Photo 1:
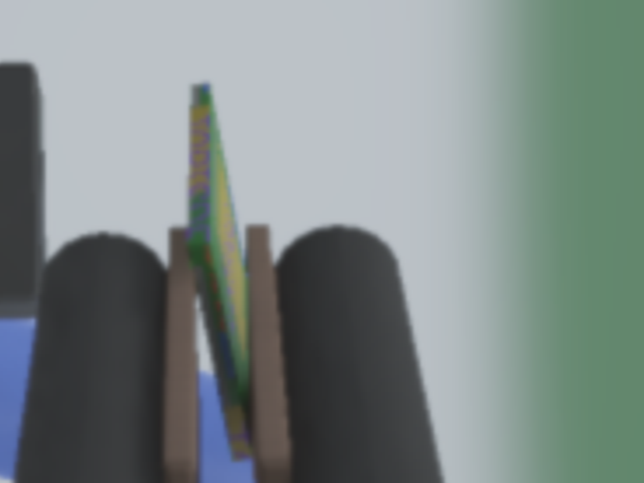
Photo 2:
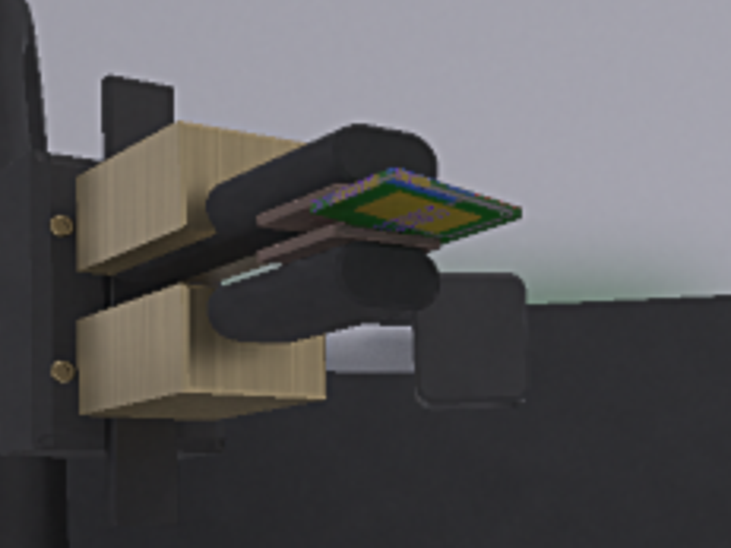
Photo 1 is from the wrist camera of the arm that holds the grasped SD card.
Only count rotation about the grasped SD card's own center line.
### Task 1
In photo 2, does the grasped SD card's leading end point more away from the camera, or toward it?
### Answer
Toward
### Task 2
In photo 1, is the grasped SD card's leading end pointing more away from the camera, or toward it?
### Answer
Away
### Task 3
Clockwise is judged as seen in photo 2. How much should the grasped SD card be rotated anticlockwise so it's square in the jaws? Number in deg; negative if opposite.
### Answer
+8
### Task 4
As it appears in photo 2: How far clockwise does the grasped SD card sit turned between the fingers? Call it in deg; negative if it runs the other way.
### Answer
+8
